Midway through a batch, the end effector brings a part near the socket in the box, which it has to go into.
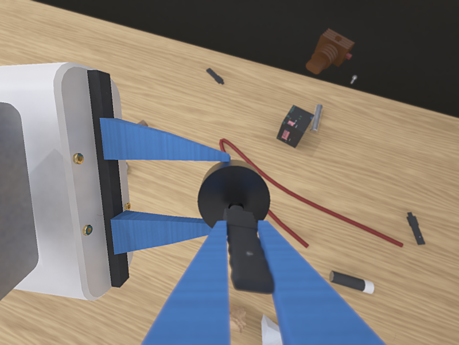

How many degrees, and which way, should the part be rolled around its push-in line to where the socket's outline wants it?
11° counterclockwise.
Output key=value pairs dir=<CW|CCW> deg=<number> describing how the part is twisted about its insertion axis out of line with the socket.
dir=CW deg=11
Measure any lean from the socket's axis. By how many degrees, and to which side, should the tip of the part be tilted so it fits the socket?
2° to the right
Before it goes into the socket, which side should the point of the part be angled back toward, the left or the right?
It should be angled back toward the right.
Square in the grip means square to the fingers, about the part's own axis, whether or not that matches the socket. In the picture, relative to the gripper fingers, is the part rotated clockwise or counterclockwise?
It's rotated clockwise.
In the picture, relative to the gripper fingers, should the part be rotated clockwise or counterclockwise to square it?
It should be rotated counterclockwise.
